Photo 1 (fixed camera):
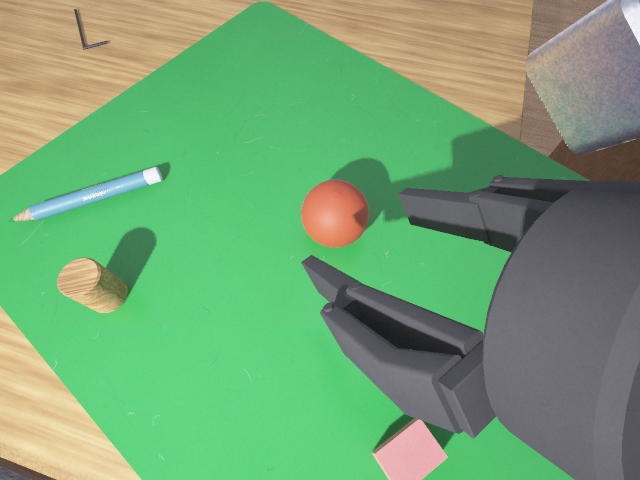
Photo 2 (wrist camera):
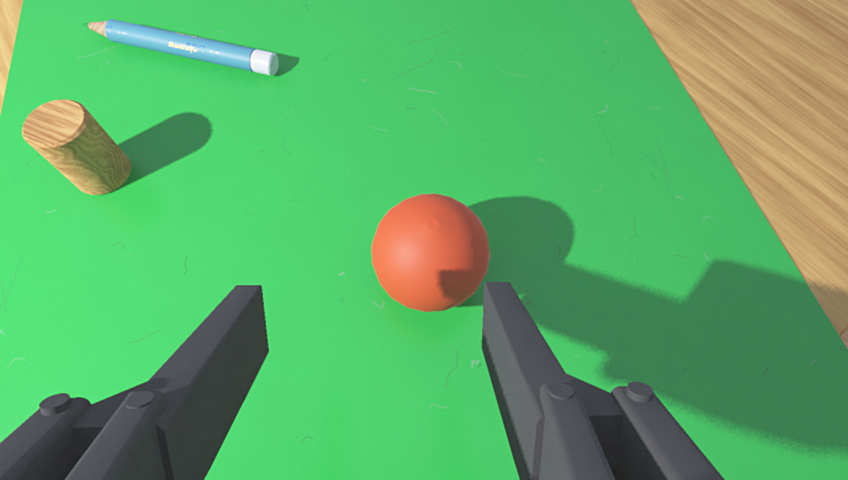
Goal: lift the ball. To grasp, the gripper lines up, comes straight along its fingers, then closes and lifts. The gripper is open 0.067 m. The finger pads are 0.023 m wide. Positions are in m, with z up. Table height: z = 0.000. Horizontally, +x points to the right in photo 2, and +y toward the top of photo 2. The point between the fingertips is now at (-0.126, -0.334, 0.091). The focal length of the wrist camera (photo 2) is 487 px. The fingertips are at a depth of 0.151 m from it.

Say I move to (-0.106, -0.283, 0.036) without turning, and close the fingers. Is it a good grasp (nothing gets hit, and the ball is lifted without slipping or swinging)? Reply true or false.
true
